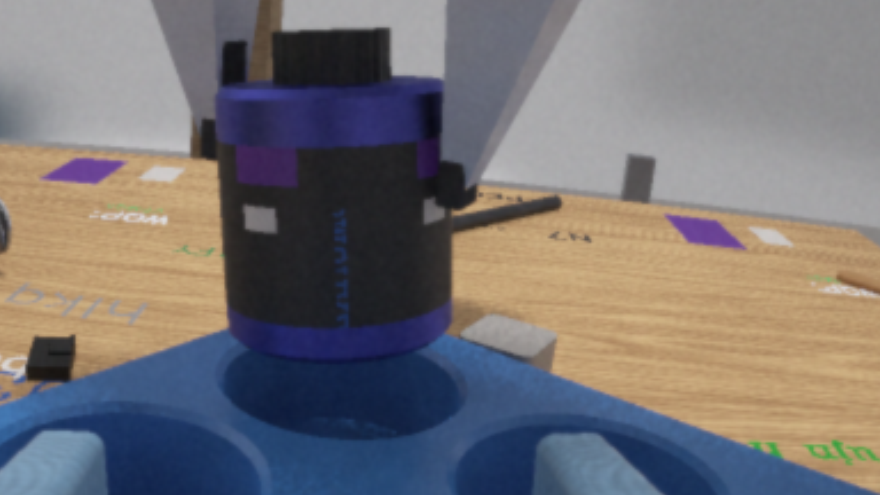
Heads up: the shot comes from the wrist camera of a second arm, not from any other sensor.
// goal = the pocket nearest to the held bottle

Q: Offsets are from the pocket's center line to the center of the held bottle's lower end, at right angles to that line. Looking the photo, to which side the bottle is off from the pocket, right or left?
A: Left
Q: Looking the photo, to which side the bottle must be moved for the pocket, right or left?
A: Right
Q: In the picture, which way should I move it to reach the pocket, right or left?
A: right
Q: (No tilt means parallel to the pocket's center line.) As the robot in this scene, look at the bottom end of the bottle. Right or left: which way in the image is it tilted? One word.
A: right
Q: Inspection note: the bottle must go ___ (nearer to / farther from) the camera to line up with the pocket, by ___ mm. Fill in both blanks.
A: Farther from, 4 mm
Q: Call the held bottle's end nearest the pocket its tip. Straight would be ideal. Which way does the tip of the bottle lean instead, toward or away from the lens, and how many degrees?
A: Toward the lens, 4°
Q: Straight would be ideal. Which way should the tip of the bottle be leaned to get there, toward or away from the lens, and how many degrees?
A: Away from the lens, 4°
